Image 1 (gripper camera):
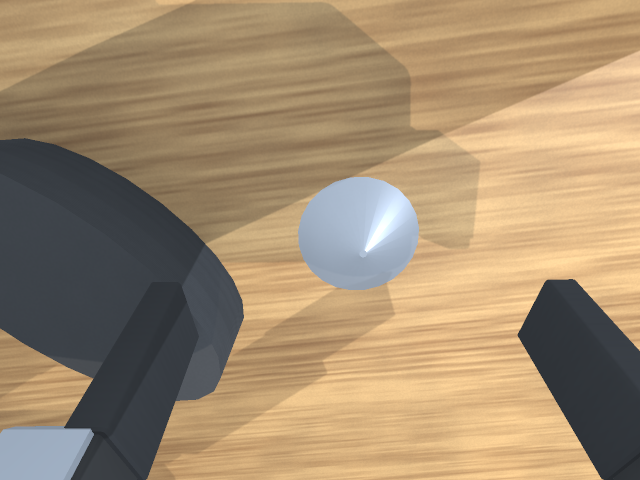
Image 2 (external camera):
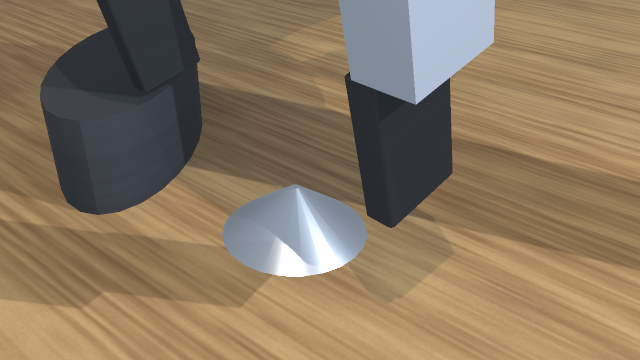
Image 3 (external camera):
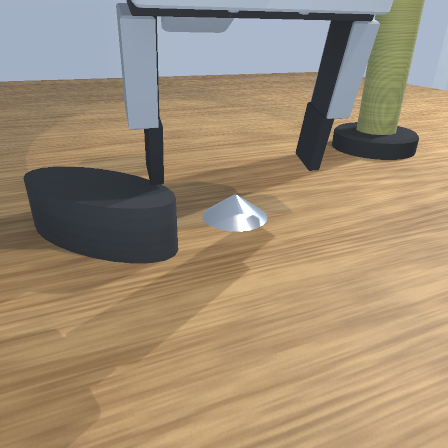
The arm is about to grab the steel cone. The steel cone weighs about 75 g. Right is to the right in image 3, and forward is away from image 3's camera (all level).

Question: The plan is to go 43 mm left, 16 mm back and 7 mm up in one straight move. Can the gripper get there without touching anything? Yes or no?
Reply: Yes
